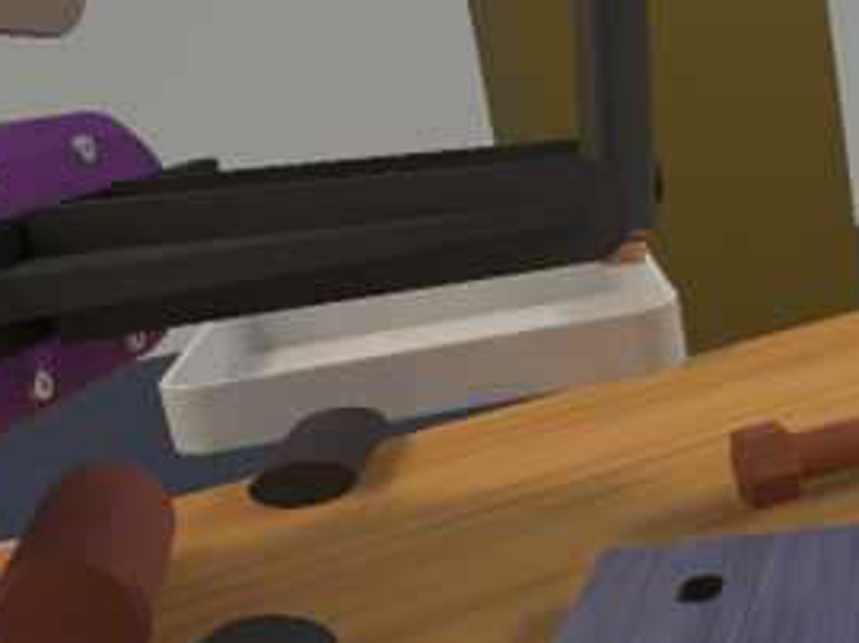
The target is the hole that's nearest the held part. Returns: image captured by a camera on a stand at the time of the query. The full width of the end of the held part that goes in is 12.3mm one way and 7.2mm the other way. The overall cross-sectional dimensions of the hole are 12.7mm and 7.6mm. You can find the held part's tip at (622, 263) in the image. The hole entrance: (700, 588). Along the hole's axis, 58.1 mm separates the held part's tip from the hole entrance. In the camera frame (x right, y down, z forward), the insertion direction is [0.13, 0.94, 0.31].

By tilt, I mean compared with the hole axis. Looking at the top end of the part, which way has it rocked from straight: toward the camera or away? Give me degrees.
Away from the camera, 6.9°

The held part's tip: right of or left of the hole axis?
left

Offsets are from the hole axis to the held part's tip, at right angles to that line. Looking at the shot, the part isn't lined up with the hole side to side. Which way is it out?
Left

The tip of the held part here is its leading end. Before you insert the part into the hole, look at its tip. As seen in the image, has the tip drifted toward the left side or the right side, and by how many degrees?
The left side, 7.2 degrees

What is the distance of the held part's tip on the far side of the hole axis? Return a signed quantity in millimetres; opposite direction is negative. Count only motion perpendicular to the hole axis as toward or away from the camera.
+6

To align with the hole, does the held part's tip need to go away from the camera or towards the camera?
towards

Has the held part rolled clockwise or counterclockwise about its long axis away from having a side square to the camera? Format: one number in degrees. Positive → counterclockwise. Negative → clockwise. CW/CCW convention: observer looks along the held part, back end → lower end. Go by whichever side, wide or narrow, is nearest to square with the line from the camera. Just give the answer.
-11.6
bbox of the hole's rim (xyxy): [677, 575, 723, 603]
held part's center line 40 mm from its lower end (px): (611, 18)
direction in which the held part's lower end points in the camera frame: [0.02, 0.98, 0.18]
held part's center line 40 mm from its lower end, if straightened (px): (580, 20)
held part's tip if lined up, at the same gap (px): (646, 265)
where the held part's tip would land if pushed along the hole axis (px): (676, 580)
